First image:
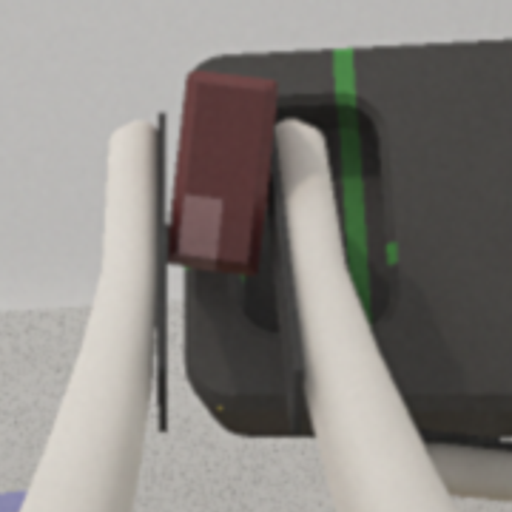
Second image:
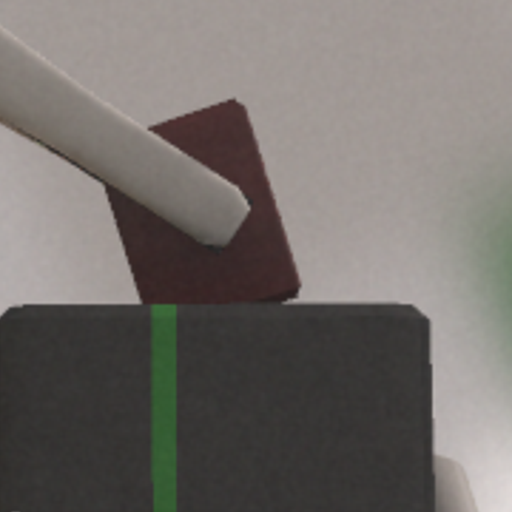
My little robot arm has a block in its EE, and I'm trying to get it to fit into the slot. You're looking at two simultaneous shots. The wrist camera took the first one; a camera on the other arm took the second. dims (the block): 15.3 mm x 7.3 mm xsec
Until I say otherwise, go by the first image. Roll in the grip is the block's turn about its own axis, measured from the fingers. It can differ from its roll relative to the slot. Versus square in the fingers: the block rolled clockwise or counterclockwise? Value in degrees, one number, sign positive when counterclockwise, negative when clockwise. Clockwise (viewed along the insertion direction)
-7.2
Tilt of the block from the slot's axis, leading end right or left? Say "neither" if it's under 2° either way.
left
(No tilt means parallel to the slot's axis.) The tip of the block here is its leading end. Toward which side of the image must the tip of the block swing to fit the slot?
Right
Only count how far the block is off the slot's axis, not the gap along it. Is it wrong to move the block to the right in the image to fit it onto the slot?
No
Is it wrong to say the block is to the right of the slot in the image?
Yes
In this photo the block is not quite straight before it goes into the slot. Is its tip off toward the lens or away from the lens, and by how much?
Away from the lens, 19.2°
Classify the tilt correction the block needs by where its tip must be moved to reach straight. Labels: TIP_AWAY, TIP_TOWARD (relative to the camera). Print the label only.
TIP_TOWARD
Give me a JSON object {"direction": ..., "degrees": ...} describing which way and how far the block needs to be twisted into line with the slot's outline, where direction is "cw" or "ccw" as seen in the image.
{"direction": "ccw", "degrees": 7.9}
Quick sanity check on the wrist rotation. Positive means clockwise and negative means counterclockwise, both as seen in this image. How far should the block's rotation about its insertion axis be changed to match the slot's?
-7.9°
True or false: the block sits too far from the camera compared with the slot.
True
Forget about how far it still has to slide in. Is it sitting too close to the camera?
No
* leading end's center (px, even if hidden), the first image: (213, 177)
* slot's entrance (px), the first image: (308, 211)
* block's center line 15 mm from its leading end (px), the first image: (219, 173)
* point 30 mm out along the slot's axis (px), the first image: (280, 87)
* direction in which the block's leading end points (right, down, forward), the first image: [0.07, 0.19, 0.98]
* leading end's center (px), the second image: (229, 316)
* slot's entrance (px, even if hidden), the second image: (205, 333)
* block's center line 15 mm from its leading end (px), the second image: (184, 172)
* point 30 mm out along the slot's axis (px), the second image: (203, 22)
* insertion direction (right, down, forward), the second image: [0.00, 0.99, -0.11]
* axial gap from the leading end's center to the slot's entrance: 3 mm
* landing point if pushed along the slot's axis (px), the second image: (230, 342)
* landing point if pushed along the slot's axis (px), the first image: (217, 186)
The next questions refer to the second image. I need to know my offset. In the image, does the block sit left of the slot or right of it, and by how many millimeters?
Right of it, 2 mm
